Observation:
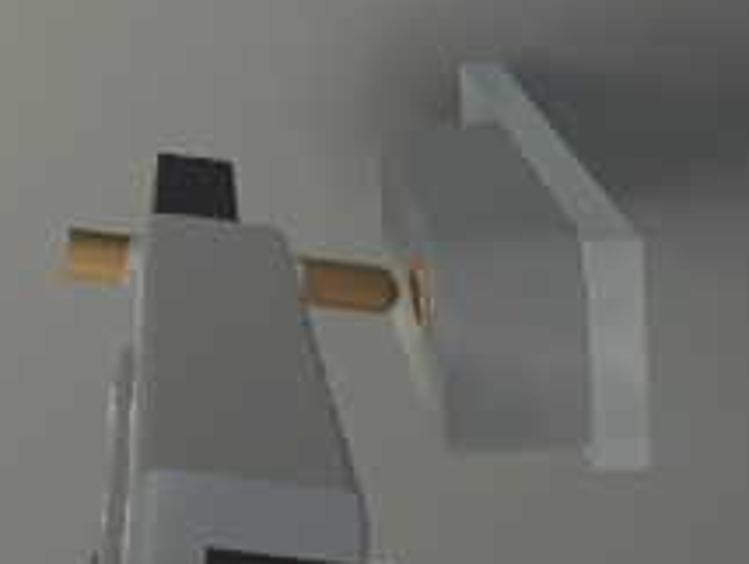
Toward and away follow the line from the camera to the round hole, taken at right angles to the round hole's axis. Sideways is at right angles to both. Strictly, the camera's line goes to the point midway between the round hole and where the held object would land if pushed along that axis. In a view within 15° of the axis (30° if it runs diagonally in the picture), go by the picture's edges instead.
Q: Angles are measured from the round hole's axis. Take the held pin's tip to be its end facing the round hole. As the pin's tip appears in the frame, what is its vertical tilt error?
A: Tip tilted down
